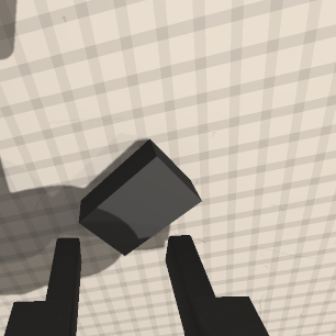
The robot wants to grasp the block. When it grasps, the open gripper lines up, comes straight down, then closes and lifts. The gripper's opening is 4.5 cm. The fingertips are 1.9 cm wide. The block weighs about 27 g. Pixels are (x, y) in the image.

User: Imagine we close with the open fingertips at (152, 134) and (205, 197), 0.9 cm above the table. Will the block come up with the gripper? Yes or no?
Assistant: Yes
